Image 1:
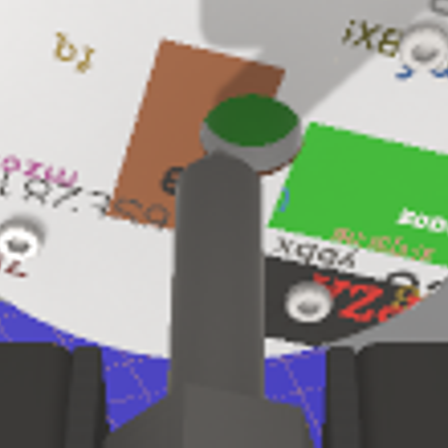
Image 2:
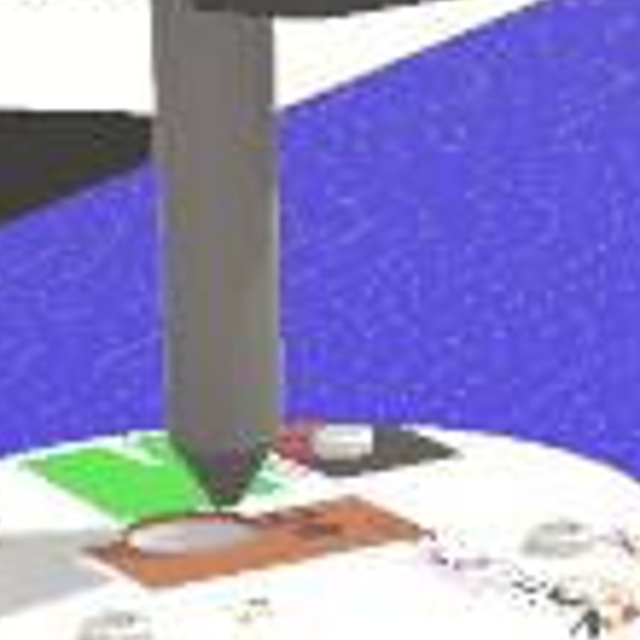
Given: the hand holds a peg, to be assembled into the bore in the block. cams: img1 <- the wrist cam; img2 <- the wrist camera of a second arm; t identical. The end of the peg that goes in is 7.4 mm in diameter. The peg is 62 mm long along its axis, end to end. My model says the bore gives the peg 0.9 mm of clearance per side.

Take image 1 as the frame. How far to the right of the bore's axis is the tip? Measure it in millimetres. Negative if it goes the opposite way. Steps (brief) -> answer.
Tip at [219, 156], bore at [252, 136]
Gap along the axis ≈ 2.0 mm
Pushed straight in, it lands at [220, 141]
Its miss has a component of 32.1 px to the left
Scale that way ≈ 11.4 px/mm
Offset = 32.1 / 11.4 = 2.8 mm
So: -2.8
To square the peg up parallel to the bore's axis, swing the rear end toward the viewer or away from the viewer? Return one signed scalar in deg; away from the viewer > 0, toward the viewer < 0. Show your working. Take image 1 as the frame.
If it were straight, the peg would be seen about 39° from end-on
It's seen about 39° from end-on
Its rear end leans 39 - 39 = 0°
So: 0
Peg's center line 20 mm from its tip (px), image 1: [217, 317]
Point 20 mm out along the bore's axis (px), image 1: [252, 294]
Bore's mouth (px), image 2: [190, 530]
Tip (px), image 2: [226, 505]
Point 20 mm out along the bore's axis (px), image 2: [179, 214]
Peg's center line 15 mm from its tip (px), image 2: [219, 267]
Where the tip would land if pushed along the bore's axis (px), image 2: [227, 536]
